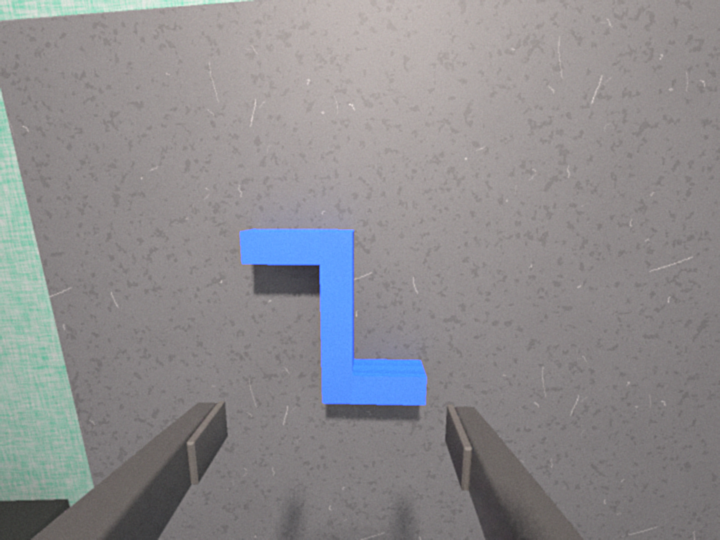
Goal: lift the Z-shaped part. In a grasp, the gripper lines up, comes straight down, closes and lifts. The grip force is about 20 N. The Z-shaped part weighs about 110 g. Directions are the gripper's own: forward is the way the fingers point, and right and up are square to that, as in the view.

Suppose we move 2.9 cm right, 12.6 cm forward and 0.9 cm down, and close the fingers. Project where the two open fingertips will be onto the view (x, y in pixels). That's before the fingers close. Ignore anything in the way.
(345, 317) and (444, 318)

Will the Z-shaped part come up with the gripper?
No

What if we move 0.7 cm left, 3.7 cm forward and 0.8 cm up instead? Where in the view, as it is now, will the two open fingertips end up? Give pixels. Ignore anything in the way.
(247, 345) and (410, 347)

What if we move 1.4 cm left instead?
(183, 417) and (400, 421)
